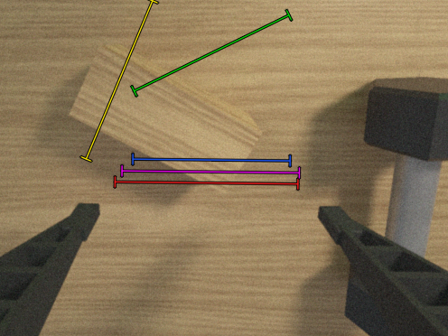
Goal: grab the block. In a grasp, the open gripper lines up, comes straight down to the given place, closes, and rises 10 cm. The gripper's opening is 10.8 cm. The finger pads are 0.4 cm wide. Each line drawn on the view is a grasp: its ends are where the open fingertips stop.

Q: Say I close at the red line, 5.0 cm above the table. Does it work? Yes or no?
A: No
